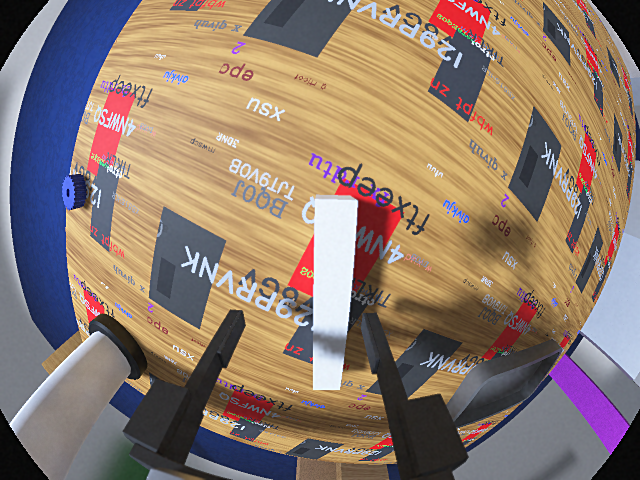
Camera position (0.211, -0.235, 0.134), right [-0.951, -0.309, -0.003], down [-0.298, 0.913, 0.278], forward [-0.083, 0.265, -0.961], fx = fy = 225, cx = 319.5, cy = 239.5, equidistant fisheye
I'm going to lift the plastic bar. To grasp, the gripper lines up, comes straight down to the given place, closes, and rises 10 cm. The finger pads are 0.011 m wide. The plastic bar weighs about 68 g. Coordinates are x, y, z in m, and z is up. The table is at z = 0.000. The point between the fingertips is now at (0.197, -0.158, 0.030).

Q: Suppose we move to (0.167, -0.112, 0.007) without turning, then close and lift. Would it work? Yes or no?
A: Yes
